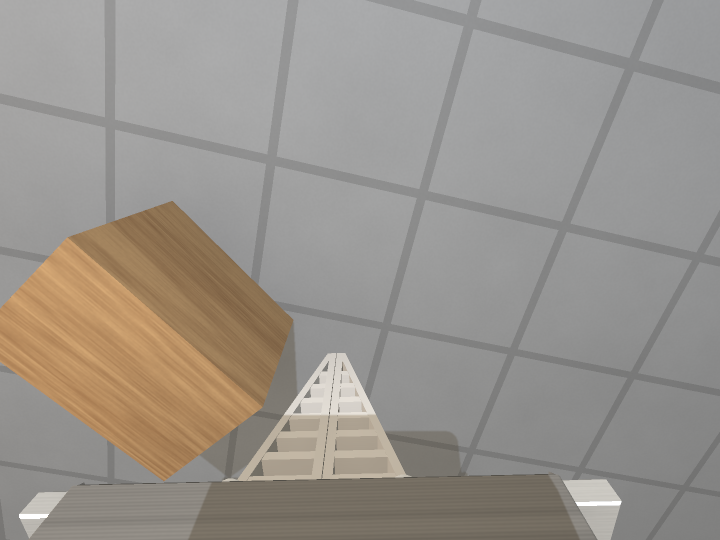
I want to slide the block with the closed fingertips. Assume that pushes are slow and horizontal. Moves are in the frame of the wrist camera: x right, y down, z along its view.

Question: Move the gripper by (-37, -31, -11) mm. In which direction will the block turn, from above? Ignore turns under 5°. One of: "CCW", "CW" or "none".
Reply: CCW
